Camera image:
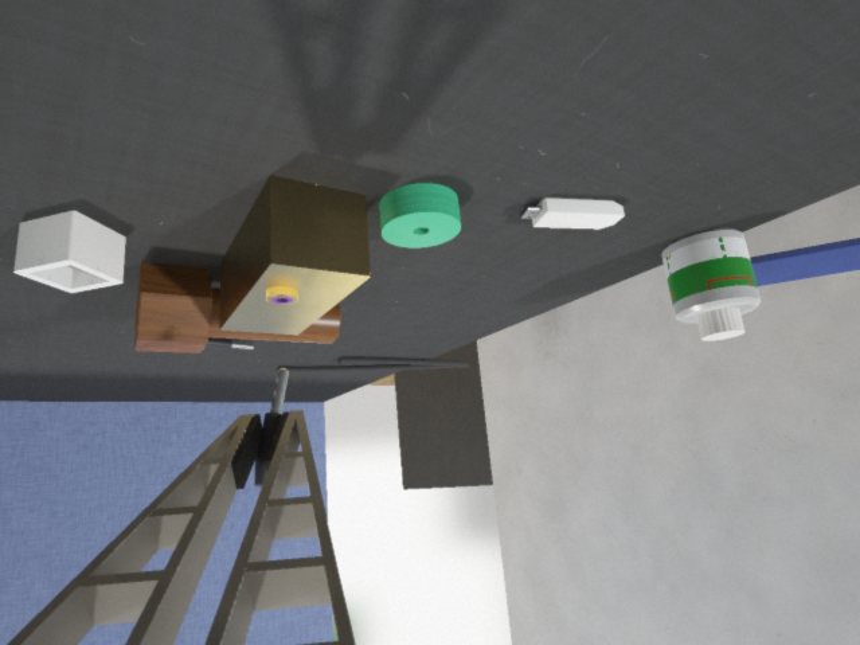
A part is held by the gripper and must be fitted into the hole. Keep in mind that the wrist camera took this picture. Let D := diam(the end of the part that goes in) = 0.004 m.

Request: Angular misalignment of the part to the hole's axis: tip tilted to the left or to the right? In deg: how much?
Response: 11 degrees right

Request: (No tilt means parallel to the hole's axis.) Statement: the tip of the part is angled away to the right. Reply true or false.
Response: true

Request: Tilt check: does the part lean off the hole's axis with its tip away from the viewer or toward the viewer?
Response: away

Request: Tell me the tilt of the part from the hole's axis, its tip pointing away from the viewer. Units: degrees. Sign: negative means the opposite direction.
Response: 11

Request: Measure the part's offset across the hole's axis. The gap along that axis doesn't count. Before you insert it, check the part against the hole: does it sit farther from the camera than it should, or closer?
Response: Closer

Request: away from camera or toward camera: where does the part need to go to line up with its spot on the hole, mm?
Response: away from camera, 3.3 mm

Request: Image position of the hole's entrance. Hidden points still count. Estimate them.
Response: (282, 300)

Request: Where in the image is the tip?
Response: (283, 369)

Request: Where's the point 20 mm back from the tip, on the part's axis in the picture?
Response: (274, 421)

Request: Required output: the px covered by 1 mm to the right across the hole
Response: 2.6

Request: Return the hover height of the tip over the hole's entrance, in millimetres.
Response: 28.4
